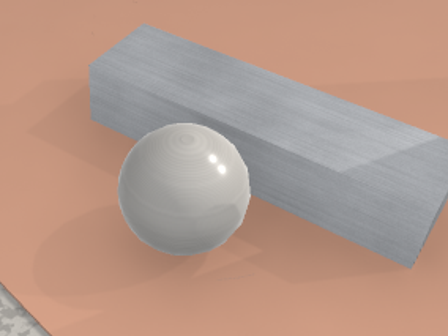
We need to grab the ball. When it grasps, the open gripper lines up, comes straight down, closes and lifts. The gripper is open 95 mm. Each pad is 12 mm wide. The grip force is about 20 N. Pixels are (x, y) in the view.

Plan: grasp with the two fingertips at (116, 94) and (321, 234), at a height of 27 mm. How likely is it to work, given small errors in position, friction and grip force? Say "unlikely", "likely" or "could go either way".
could go either way
